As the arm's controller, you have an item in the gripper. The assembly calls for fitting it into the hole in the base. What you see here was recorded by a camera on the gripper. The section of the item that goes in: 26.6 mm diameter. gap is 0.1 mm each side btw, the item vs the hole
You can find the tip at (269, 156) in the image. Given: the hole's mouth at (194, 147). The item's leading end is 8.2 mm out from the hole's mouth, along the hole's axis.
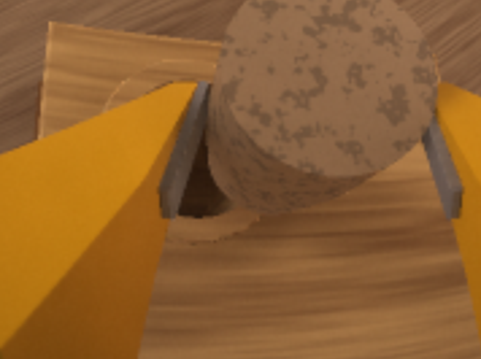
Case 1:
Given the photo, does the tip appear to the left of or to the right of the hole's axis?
right

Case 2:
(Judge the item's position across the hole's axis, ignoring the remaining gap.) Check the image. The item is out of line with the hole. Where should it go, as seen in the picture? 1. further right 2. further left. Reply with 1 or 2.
2

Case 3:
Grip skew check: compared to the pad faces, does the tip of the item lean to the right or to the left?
left

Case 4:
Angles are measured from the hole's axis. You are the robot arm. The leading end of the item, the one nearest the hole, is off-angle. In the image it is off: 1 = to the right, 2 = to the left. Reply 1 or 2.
1

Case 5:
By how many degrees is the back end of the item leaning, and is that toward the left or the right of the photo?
7°, toward the left.

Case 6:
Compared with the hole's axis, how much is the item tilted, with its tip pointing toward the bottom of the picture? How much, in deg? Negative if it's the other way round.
+3

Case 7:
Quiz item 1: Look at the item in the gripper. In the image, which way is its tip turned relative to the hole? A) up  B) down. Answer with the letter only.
B

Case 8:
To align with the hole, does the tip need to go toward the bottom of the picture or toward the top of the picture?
up

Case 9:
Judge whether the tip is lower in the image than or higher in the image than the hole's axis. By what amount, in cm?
0.20 cm lower
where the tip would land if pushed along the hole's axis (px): (255, 165)
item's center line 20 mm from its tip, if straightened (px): (311, 129)
